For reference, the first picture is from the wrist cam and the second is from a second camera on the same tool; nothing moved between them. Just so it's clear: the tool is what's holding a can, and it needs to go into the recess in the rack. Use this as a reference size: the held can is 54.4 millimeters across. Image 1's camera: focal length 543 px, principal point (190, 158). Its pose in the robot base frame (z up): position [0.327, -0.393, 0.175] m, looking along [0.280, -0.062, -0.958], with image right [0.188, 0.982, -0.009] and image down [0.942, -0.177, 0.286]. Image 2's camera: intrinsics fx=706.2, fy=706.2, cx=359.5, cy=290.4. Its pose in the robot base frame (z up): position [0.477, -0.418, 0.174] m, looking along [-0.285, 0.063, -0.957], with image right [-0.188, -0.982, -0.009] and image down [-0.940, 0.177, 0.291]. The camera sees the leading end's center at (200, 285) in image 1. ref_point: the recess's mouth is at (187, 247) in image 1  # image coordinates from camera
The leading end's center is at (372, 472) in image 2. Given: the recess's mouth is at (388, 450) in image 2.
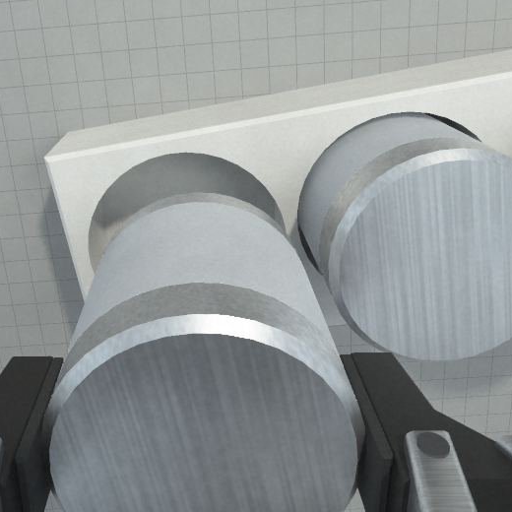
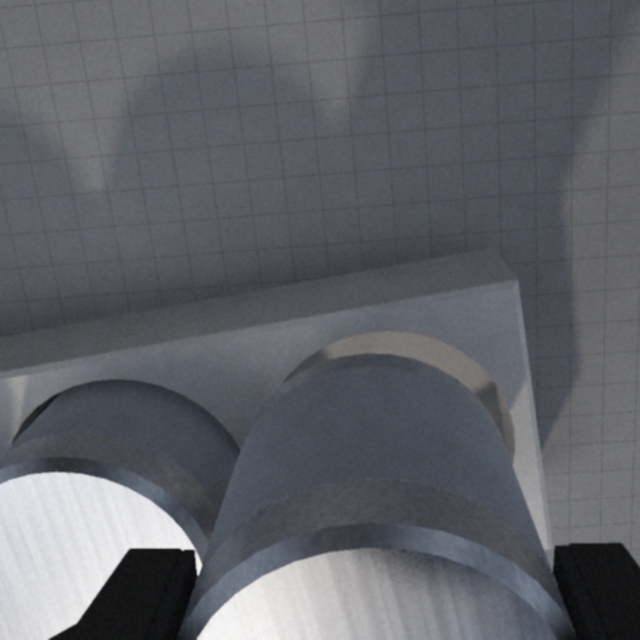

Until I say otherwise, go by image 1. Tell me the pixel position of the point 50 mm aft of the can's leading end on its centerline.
(202, 430)

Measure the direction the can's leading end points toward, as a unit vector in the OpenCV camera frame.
[0.01, -0.29, 0.96]

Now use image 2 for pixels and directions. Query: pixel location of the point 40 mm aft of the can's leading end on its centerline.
(375, 614)

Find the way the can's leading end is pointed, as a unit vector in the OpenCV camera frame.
[0.01, -0.29, 0.96]

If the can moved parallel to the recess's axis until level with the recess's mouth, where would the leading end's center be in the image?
(372, 436)

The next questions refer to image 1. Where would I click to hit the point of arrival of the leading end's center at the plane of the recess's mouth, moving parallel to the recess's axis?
(199, 259)

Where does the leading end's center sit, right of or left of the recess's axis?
Right

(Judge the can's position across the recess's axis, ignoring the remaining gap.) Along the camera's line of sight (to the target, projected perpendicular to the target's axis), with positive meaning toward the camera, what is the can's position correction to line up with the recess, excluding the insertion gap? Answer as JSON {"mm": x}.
{"mm": 3.6}

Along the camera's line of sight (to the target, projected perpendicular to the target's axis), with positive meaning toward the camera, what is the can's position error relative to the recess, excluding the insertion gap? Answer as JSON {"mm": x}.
{"mm": -3.6}
